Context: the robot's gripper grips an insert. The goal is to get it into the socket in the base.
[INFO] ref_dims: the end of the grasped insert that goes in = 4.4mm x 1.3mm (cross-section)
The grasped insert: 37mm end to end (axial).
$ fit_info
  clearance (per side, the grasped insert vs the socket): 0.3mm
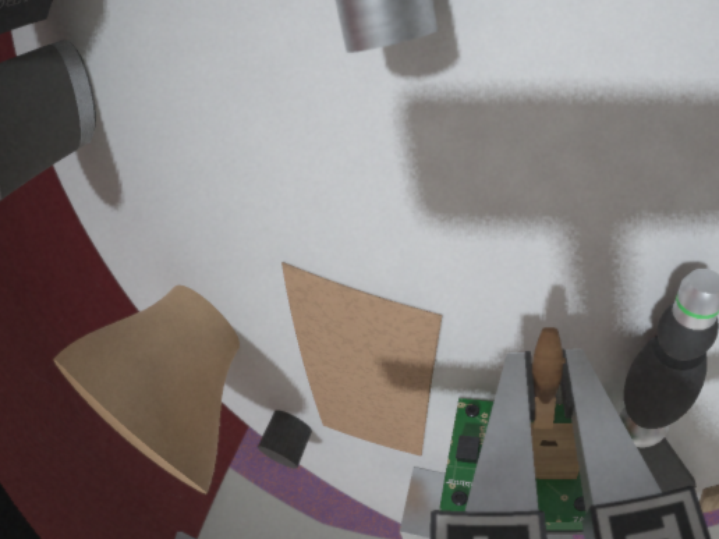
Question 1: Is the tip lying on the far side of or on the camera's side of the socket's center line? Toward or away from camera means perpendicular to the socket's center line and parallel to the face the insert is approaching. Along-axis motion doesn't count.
camera's side
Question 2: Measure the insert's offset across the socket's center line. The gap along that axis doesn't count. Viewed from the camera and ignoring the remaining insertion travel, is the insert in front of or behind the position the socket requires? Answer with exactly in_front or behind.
in_front
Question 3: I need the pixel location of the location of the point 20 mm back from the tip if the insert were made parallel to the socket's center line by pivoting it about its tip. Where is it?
(545, 385)
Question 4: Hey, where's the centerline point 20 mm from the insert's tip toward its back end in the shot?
(546, 382)
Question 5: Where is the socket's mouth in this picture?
(548, 443)
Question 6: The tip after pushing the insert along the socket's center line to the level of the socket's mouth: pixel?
(541, 453)
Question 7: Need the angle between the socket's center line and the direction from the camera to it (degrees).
24.1 deg
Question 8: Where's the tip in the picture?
(543, 426)
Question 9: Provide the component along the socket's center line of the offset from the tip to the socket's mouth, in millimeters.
18.5 mm
